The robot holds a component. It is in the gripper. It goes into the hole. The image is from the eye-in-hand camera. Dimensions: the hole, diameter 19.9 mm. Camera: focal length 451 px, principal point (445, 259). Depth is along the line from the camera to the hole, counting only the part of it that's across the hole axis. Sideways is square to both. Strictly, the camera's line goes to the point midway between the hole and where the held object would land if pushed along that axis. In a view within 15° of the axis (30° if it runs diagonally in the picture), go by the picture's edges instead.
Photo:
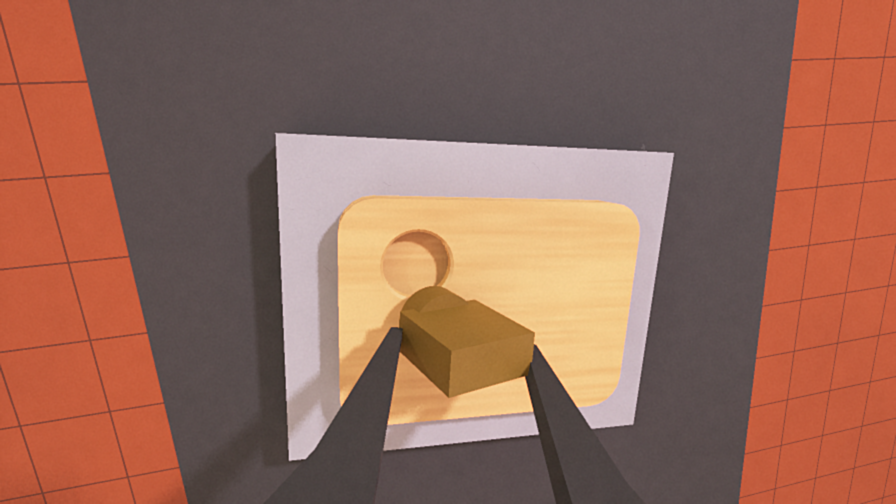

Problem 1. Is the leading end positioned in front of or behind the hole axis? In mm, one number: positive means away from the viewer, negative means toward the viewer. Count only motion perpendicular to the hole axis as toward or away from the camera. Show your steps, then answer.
Leading end at (427, 316), hole at (417, 266)
Gap along the axis ≈ 3.1 mm
Pushed straight in, it lands at (425, 313)
Its miss has a component of 44.7 px away from the viewer
Scale that way ≈ 3.21 px/mm
Offset = 44.7 / 3.21 = 13.9 mm
Answer: 13.9
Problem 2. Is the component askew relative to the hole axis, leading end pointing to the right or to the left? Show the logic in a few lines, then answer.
Leading end at (427, 316)
30 mm back along its center line: (489, 360)
If it were straight, that would be at (451, 362)
The difference has a component of 33.1 px to the right
At about 4.31 px/mm, that's 33.1 / 4.31 = 7.7 mm
Its tail end leans asin(7.7 / 30) = 15° that way, so its leading end points to the left
Answer: Left
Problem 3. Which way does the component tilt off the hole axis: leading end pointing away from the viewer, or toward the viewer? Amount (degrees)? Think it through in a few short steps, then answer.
Leading end at (427, 316)
30 mm back along its center line: (489, 360)
If it were straight, that would be at (451, 362)
The difference has a component of 21.1 px away from the viewer
At about 3.8 px/mm, that's 21.1 / 3.8 = 5.6 mm
Its tail end leans asin(5.6 / 30) = 11° that way, so its leading end points toward the viewer
Answer: Toward, 11°
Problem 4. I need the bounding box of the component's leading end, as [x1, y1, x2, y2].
[399, 286, 454, 346]
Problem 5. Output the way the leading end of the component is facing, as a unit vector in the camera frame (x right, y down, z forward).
[-0.52, -0.24, 0.82]
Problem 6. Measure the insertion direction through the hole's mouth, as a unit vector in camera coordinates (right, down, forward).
[-0.22, -0.23, 0.95]
